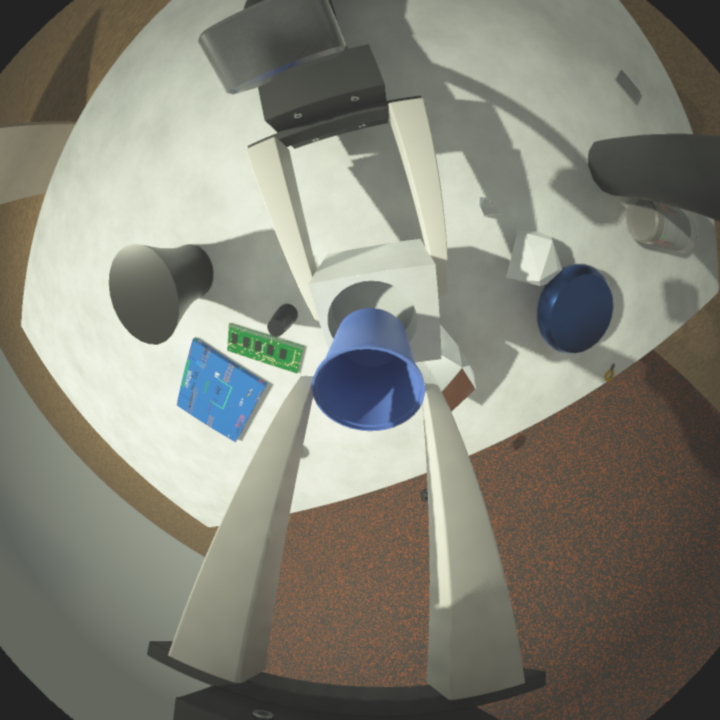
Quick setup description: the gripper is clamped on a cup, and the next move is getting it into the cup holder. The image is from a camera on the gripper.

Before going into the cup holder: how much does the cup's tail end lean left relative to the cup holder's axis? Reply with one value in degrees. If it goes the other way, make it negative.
0
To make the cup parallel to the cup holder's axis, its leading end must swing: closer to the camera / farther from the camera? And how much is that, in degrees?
1 degree closer
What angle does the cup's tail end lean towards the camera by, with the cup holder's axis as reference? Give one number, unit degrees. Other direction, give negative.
1
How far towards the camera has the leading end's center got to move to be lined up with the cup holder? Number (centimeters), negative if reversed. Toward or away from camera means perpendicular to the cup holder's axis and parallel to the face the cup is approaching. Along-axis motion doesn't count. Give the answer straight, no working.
0.88
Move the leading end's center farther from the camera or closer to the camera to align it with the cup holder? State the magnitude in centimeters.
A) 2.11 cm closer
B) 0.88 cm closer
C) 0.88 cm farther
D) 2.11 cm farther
B
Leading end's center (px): (371, 339)
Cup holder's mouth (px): (372, 323)
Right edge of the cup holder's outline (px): (416, 326)
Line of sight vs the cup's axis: 32 degrees
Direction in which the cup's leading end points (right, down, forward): [0.06, -0.59, 0.81]
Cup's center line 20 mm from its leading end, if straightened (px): (370, 359)
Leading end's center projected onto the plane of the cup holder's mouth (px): (371, 336)
